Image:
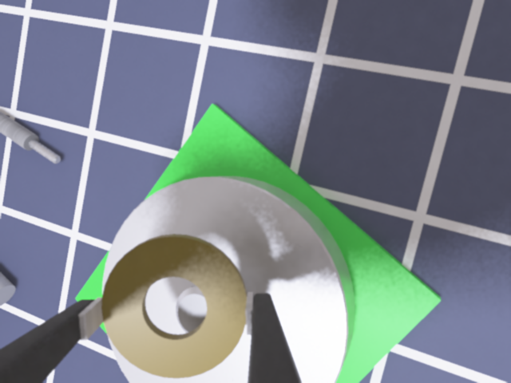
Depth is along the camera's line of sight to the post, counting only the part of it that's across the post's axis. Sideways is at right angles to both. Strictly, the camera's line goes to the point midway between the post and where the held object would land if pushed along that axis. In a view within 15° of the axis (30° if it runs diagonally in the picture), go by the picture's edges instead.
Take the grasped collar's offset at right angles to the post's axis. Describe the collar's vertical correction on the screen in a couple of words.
Move it down

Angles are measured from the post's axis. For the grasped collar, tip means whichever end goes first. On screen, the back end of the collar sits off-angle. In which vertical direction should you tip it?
Up

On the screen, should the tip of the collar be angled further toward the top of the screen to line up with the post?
No

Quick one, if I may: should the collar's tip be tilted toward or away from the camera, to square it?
Toward

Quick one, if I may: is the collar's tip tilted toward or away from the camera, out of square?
Away

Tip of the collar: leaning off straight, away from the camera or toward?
Away
